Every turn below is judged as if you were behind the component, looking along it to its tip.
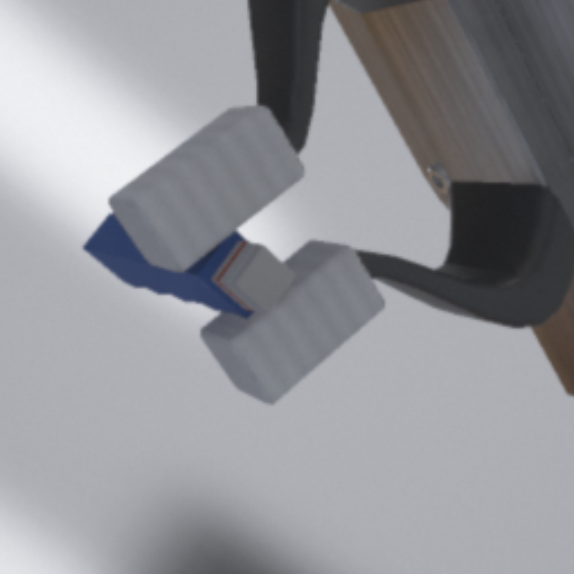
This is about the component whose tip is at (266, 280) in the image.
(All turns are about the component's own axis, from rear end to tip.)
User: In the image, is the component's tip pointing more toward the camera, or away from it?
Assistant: toward

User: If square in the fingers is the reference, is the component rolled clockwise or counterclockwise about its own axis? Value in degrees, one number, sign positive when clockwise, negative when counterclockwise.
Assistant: 15
